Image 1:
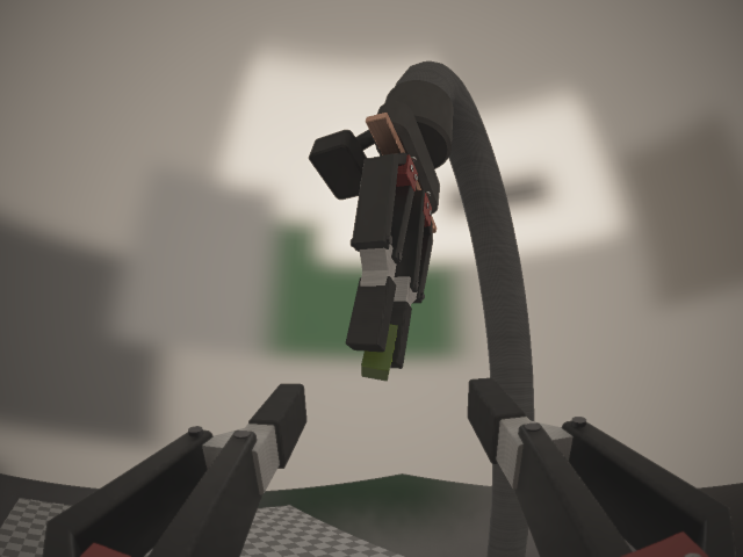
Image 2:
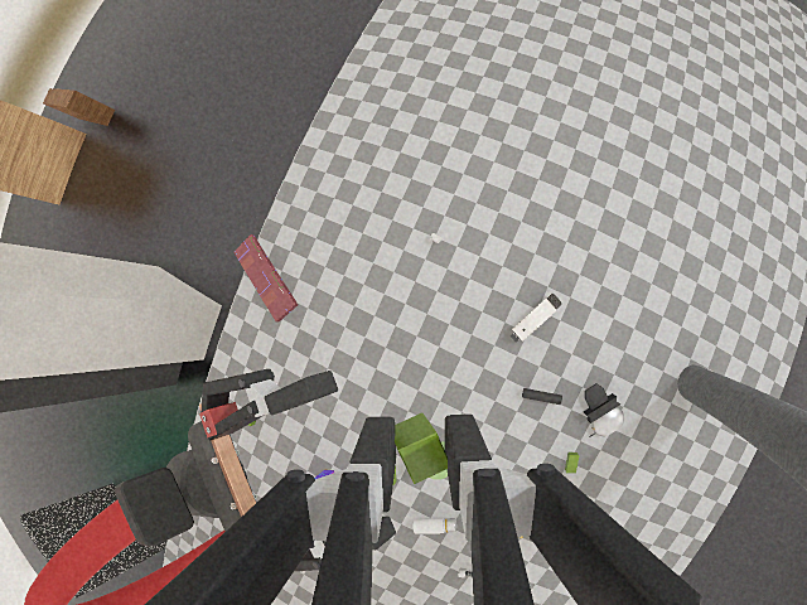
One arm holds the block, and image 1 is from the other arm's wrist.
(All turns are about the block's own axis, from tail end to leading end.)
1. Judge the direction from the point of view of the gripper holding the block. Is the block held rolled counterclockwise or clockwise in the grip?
counterclockwise
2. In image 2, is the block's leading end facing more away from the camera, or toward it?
away
